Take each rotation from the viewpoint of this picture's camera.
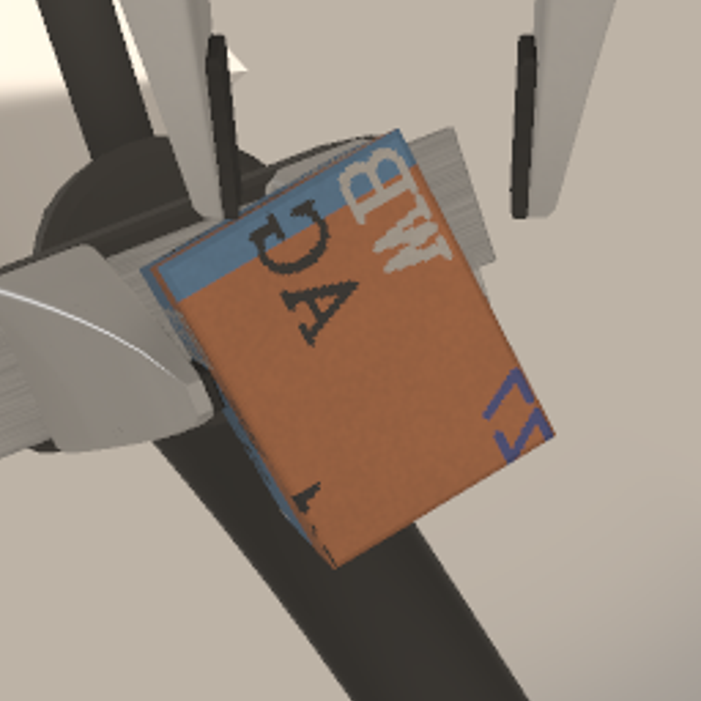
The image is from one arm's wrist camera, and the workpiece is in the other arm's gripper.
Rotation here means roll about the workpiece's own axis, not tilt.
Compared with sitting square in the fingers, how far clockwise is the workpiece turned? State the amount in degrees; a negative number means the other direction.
-8.5
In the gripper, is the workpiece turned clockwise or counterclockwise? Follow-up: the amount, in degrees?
Counterclockwise, 8.5°
